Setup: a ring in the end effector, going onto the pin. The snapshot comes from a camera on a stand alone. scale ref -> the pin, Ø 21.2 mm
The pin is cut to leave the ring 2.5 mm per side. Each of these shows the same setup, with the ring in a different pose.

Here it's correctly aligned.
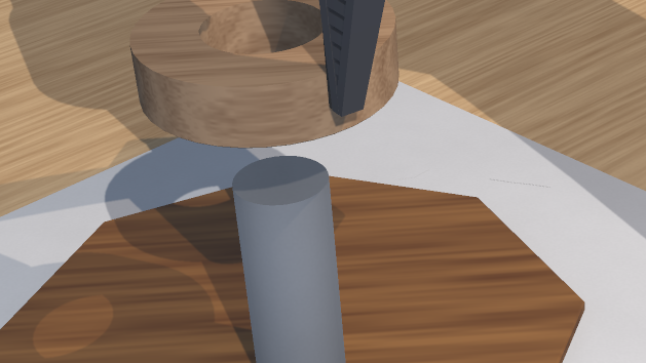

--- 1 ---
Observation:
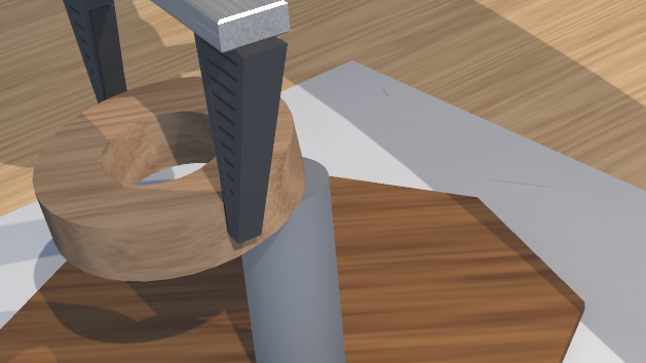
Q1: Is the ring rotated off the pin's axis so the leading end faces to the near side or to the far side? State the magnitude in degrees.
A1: 3 degrees to the far side

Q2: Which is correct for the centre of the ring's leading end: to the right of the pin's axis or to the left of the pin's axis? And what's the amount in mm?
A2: 22 mm left

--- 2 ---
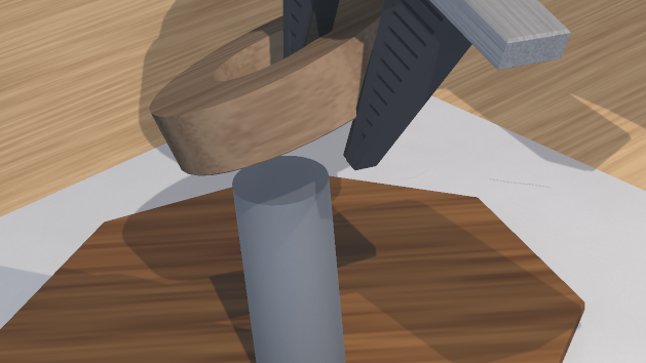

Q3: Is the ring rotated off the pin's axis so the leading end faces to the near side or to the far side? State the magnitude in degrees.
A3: 13 degrees to the near side

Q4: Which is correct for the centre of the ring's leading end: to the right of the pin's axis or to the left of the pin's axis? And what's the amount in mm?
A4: 6 mm right

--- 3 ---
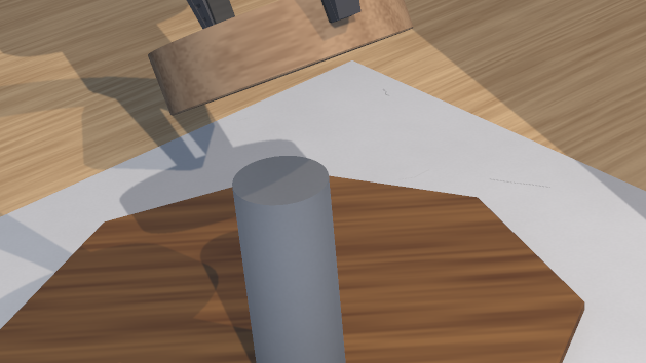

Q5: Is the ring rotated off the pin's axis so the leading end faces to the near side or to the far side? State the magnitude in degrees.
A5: 27 degrees to the near side

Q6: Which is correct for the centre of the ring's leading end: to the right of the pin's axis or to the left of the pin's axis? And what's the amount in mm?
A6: 5 mm right

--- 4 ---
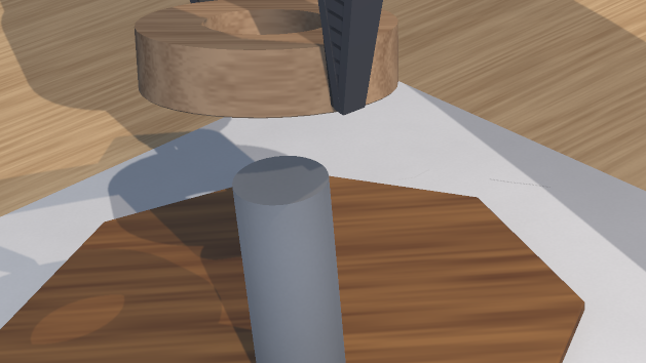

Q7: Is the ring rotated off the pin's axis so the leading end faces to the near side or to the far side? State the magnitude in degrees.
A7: 13 degrees to the near side

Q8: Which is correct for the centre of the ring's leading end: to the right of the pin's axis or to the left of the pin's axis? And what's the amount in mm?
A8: 0 mm

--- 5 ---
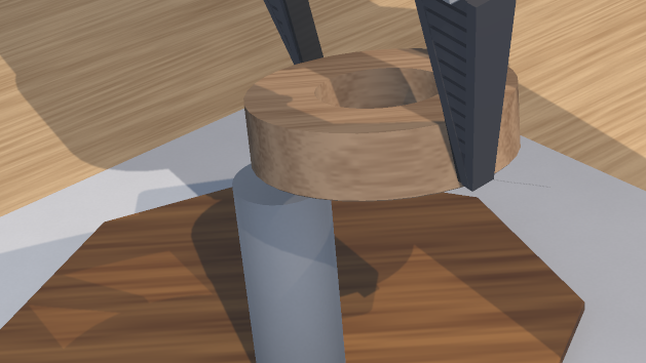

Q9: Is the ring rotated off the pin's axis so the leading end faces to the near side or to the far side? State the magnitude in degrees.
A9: 10 degrees to the near side

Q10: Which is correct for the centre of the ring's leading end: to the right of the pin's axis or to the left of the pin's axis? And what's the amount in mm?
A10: 23 mm right

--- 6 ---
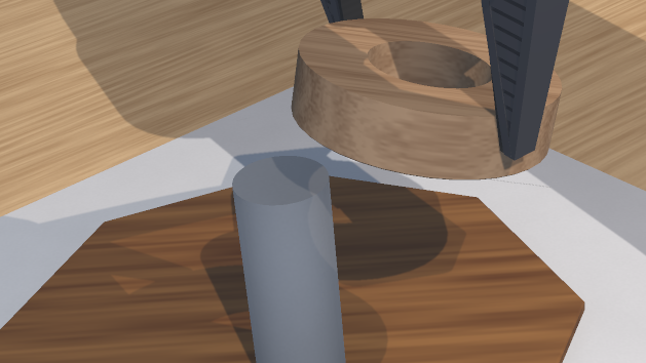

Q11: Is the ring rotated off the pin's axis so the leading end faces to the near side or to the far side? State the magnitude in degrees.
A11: 6 degrees to the near side

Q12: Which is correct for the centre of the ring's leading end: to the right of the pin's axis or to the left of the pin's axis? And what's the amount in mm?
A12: 31 mm right
